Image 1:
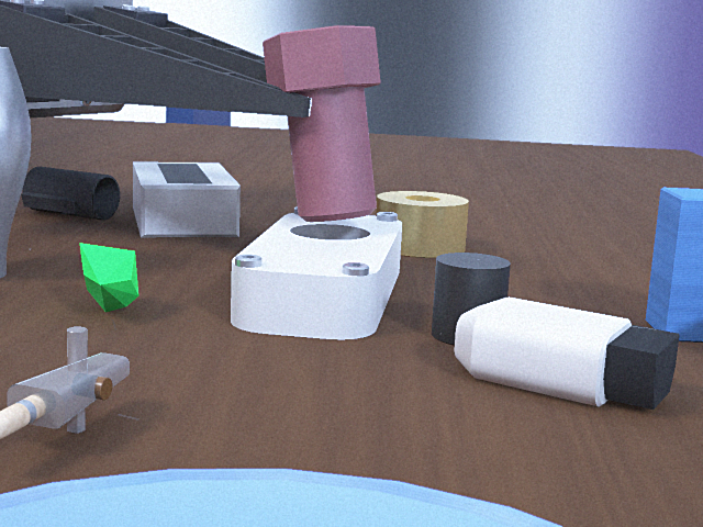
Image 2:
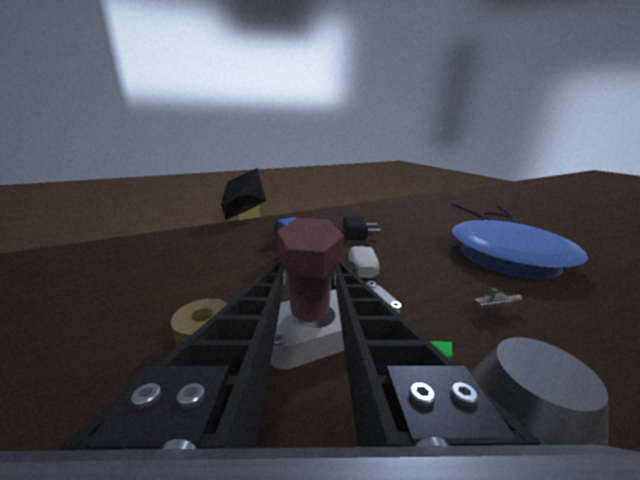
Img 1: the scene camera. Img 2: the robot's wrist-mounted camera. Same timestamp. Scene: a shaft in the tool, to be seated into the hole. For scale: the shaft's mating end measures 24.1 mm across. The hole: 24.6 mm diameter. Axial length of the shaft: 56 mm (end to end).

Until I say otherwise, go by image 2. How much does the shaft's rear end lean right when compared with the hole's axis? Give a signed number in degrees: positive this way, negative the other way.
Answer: 0
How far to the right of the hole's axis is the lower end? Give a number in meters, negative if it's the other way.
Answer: -0.0036
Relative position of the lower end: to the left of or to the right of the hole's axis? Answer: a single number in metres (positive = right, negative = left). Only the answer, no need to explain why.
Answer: -0.0036
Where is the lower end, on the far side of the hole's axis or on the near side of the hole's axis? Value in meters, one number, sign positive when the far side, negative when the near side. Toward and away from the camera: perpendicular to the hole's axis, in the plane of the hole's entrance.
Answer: +0.0004
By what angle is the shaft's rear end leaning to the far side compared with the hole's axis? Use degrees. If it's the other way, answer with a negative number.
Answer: -11
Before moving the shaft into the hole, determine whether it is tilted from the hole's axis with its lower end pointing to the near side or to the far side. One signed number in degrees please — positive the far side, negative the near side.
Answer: +11
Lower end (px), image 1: [338, 217]
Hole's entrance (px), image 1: [330, 231]
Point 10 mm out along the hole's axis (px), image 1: [331, 199]
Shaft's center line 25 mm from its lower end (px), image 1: [329, 135]
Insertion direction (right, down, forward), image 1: [-0.05, 0.97, 0.22]
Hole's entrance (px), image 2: [315, 314]
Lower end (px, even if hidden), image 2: [310, 308]
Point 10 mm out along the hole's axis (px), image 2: [316, 301]
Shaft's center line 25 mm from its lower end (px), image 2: [310, 278]
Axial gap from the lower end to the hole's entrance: 0.0040 m
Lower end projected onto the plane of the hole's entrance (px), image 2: [310, 314]
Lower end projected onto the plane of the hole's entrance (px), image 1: [337, 230]
